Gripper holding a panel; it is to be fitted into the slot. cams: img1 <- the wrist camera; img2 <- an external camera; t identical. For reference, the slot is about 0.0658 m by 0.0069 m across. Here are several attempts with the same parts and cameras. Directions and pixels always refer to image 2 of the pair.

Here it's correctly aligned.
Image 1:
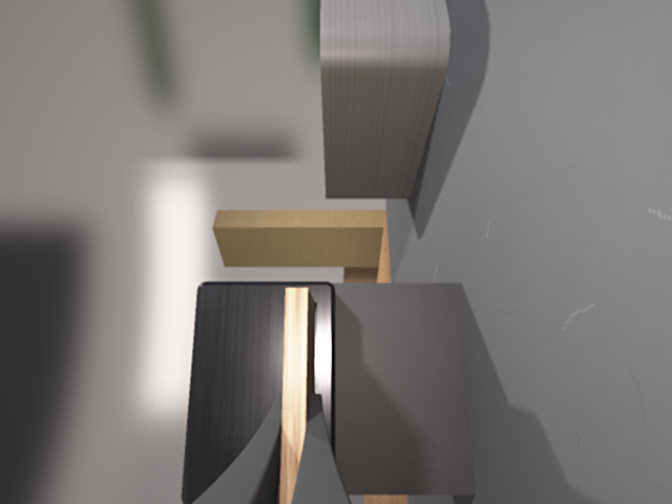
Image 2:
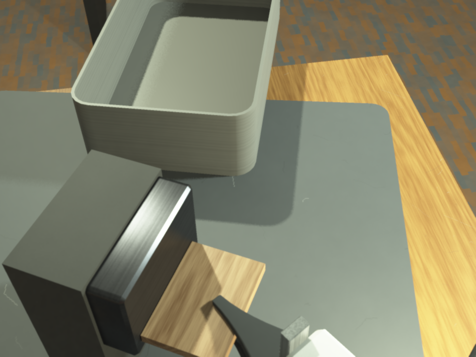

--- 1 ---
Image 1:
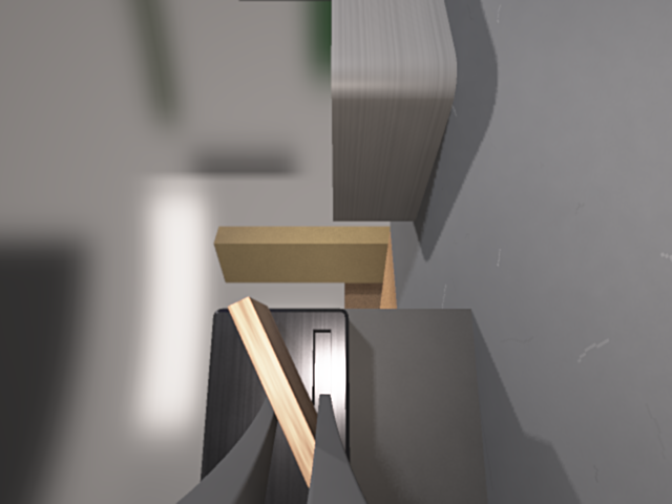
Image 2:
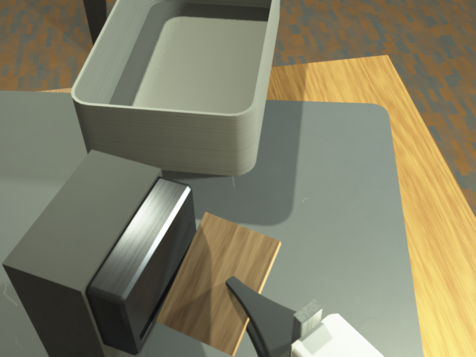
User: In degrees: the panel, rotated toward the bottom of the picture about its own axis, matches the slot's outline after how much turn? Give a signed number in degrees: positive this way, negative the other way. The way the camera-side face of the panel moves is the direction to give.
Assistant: -26

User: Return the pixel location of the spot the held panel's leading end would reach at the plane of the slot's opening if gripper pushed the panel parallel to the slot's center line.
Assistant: (174, 263)

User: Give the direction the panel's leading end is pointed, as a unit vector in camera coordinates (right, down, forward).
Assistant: [-0.90, -0.34, 0.26]

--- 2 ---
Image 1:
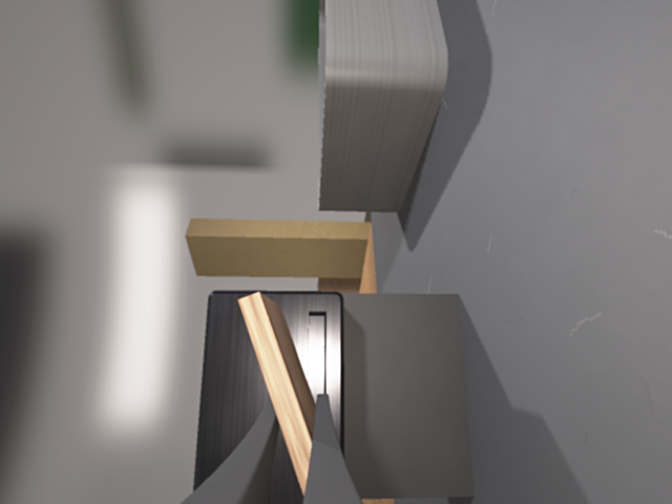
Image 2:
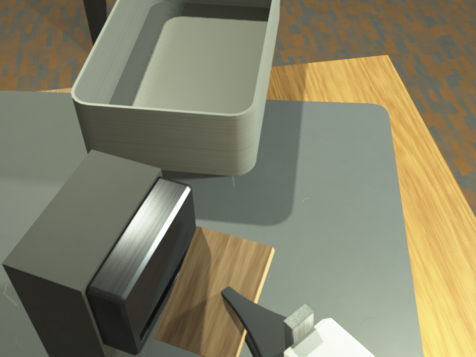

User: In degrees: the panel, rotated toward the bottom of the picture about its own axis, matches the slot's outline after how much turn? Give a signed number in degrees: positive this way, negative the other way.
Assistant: -21

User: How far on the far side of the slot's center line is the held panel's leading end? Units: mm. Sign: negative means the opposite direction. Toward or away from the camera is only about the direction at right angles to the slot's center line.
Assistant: -3

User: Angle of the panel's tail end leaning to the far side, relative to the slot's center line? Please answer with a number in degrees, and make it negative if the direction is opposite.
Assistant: -4

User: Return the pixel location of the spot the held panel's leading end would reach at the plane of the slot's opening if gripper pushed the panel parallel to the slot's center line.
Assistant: (169, 278)

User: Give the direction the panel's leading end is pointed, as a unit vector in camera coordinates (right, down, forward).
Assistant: [-0.92, -0.22, 0.32]

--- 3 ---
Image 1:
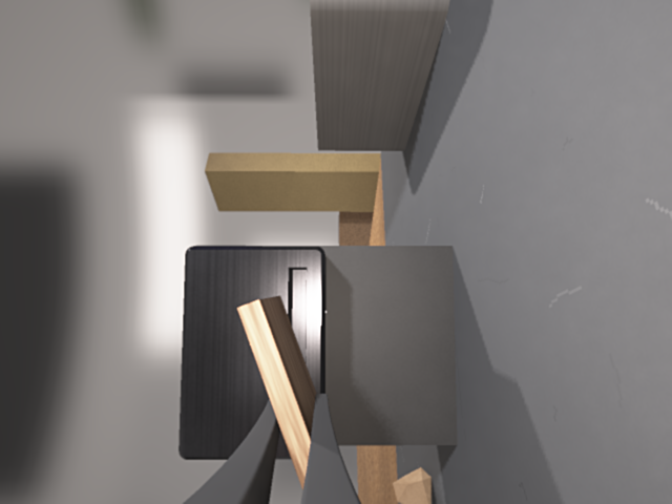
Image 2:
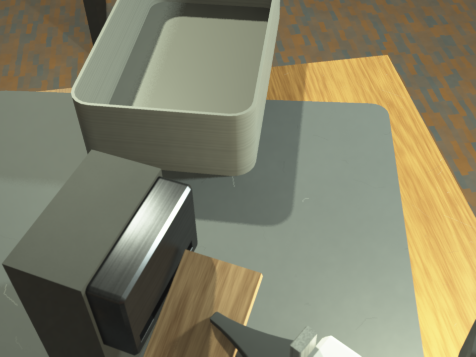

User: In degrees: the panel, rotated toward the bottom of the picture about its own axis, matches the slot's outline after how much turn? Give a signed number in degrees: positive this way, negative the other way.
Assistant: -21

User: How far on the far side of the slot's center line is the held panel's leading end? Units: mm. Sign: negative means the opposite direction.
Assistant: -2

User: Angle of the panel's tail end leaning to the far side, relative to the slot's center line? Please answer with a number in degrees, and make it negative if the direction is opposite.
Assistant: 0

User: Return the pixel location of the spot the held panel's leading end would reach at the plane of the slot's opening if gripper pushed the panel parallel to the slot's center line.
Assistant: (161, 304)

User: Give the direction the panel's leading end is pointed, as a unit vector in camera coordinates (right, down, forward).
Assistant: [-0.93, -0.25, 0.26]

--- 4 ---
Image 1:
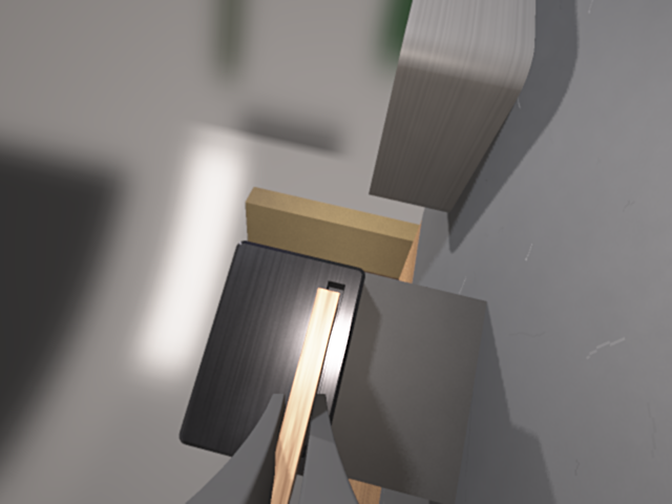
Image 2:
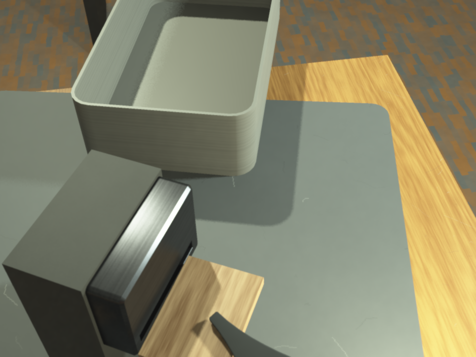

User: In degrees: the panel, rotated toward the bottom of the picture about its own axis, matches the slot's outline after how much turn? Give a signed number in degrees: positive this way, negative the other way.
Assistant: 0

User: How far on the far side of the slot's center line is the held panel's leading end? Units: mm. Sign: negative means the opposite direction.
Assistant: -5

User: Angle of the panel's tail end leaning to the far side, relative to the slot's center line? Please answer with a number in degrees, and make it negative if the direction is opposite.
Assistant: 1

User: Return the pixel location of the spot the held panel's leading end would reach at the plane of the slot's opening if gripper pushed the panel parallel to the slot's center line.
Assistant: (159, 302)

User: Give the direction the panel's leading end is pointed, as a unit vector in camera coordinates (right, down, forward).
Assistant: [-0.94, -0.24, 0.24]

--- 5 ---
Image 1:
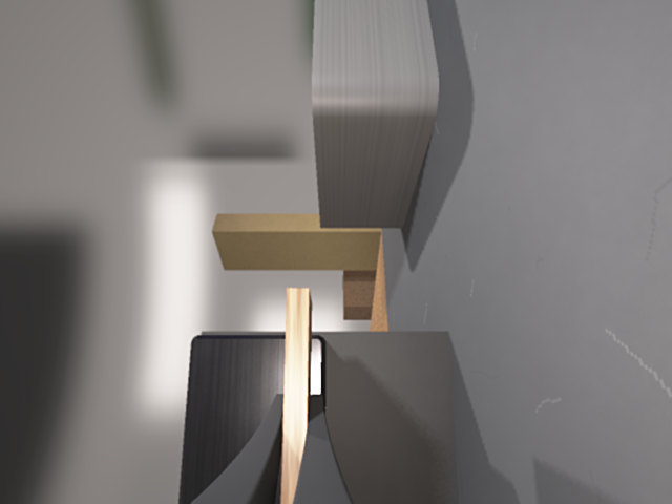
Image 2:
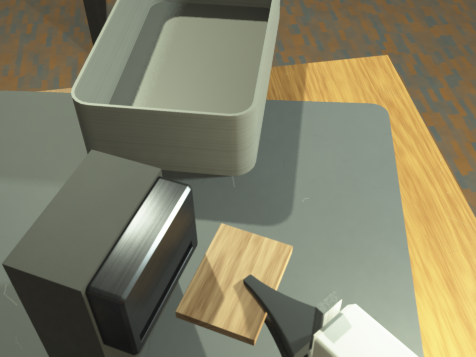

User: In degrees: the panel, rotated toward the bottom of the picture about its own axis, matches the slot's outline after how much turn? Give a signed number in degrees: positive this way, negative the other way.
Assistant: 0

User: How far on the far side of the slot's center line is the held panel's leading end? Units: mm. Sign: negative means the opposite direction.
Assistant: 13

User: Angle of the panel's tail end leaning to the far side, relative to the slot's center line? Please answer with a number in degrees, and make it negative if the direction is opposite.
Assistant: 2

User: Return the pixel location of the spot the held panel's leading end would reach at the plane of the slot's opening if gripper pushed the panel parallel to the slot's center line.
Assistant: (183, 262)

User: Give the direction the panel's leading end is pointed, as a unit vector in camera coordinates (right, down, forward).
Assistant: [-0.93, -0.28, 0.23]
